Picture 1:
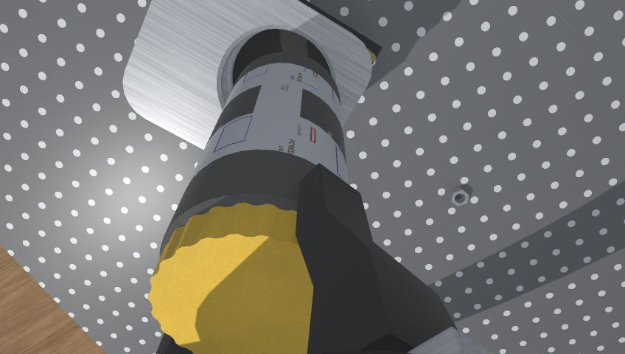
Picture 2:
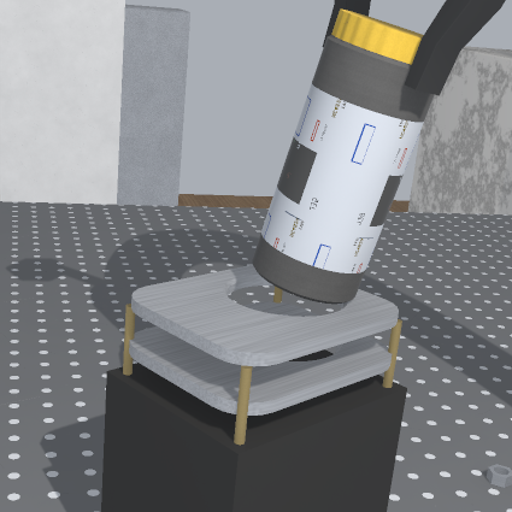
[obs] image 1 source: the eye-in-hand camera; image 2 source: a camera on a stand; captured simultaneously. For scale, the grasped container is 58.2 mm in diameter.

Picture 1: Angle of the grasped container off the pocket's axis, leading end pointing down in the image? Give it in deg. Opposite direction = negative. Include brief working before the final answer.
Leading end at (286, 104)
50 mm back along its center line: (278, 151)
If it were straight, that would be at (275, 127)
The difference has a component of 24.1 px down in the image
At about 2.22 px/mm, that's 24.1 / 2.22 = 10.9 mm
Its tail end leans asin(10.9 / 50) = 13° that way, so its leading end points up in the image
Final answer: -13
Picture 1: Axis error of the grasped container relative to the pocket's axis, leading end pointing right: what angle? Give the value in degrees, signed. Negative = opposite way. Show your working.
Leading end at (286, 104)
50 mm back along its center line: (278, 151)
If it were straight, that would be at (275, 127)
The difference has a component of 2.5 px right
At about 2.29 px/mm, that's 2.5 / 2.29 = 1.1 mm
Its tail end leans asin(1.1 / 50) = 1° that way, so its leading end points left
Final answer: -1
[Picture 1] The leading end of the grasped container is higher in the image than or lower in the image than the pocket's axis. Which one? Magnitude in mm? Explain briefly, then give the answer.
Leading end at (286, 104), pocket at (276, 88)
Gap along the axis ≈ 7.2 mm
Pushed straight in, it lands at (287, 101)
Its miss has a component of 13.0 px down in the image
Scale that way ≈ 1.81 px/mm
Offset = 13.0 / 1.81 = 7.2 mm
Final answer: 7.2 mm lower
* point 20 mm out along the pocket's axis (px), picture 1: (271, 95)
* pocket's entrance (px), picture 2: (285, 293)
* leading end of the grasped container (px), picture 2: (302, 279)
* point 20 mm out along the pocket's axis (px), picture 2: (289, 257)
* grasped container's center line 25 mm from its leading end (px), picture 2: (318, 237)
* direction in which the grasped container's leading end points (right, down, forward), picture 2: [-0.29, 0.88, 0.36]
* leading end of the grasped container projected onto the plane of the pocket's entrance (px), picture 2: (301, 292)
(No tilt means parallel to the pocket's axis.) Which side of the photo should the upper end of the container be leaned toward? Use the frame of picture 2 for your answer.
The left.
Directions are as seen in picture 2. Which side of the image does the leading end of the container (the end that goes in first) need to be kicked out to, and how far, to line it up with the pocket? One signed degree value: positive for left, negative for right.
-13°
